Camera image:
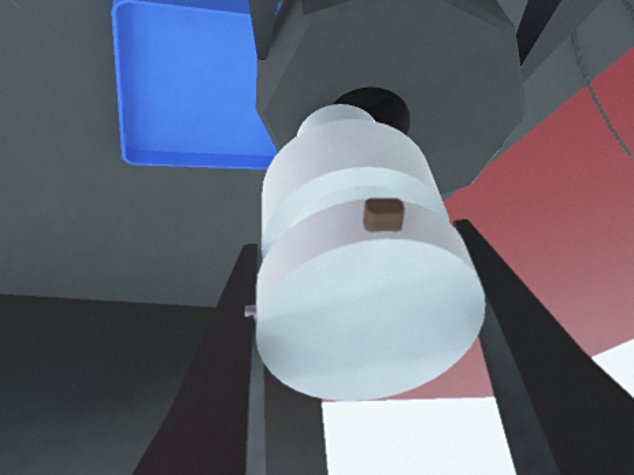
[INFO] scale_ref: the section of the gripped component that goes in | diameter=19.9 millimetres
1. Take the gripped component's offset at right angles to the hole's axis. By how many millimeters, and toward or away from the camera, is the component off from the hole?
1.9 mm away from the camera.

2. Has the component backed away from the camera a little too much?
Yes

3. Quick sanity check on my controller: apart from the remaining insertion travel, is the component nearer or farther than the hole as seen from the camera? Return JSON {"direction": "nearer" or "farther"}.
{"direction": "farther"}

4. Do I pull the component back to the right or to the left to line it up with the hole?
right

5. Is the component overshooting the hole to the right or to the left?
left

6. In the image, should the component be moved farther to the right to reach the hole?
Yes

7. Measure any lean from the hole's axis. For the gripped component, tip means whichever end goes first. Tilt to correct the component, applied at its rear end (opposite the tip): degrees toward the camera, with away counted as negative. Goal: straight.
-6°
